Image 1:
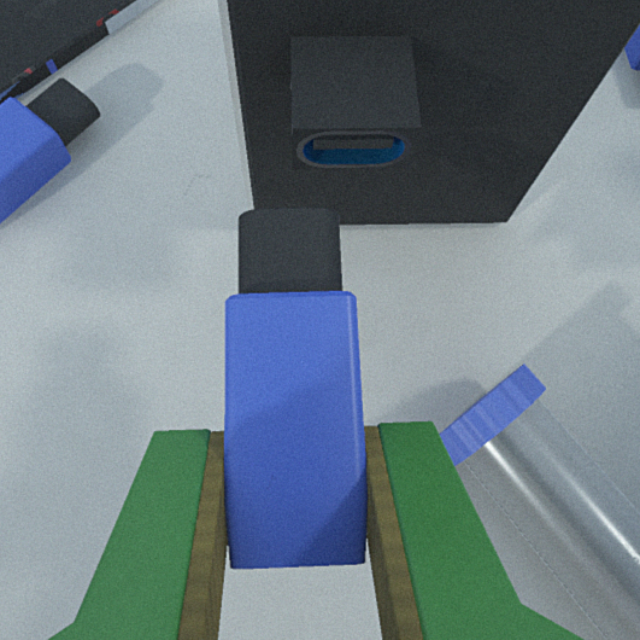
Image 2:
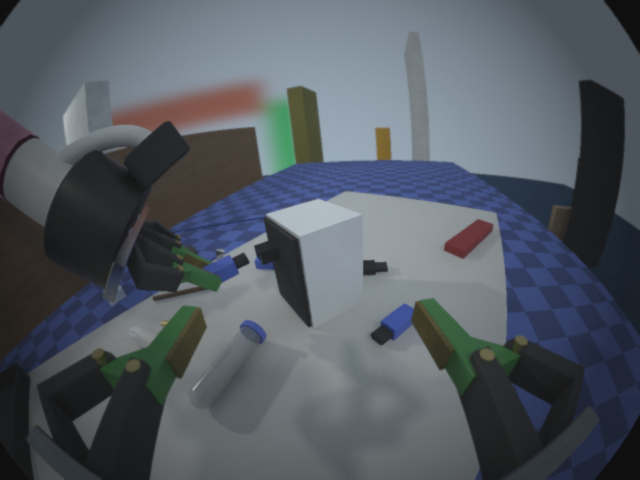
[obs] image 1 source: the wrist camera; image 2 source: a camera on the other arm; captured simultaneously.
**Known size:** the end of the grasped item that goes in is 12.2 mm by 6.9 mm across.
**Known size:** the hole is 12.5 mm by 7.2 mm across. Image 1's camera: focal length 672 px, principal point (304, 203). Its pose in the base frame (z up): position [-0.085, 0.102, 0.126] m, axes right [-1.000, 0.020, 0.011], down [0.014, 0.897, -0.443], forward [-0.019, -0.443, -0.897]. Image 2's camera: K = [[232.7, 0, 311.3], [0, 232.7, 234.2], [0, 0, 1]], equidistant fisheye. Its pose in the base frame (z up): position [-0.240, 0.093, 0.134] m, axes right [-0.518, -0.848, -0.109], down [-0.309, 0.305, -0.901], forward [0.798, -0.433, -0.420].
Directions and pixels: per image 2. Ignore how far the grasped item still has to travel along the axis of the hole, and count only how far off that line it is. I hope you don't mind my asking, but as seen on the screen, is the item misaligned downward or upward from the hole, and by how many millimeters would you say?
Upward, 1.2 mm

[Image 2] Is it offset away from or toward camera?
Away

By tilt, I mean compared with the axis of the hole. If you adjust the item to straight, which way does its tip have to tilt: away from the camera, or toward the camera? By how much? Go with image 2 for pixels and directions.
Away from the camera, 2.9 degrees

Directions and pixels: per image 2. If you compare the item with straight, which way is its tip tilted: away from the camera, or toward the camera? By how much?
Toward the camera, 2.9 degrees
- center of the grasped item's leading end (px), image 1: (288, 215)
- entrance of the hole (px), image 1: (353, 149)
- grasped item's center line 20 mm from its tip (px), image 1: (293, 385)
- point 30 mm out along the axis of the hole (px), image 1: (368, 399)
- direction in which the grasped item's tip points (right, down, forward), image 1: [-0.03, -0.95, 0.32]
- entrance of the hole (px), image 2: (258, 255)
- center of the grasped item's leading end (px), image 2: (246, 257)
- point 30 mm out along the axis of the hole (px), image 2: (219, 269)
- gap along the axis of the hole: 7.5 mm
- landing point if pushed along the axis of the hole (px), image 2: (255, 254)
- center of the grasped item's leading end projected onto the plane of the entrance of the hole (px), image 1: (288, 162)

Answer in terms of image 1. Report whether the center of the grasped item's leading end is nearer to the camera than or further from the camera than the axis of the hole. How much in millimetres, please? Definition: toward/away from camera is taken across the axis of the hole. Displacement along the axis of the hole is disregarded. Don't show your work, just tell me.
2.5 mm further

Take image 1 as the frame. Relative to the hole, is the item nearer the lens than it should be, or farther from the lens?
Farther
